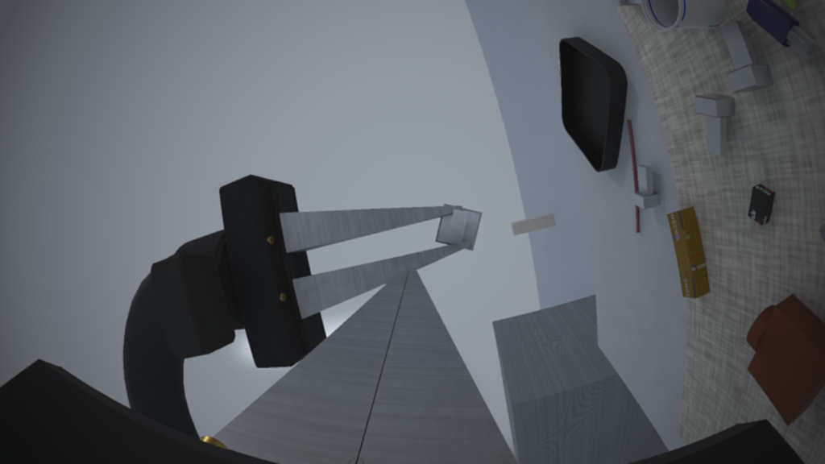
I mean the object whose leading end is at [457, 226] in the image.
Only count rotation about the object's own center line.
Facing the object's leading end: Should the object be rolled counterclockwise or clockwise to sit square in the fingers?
Counterclockwise

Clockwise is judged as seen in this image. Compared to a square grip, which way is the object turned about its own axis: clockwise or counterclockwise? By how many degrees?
Clockwise, 27°
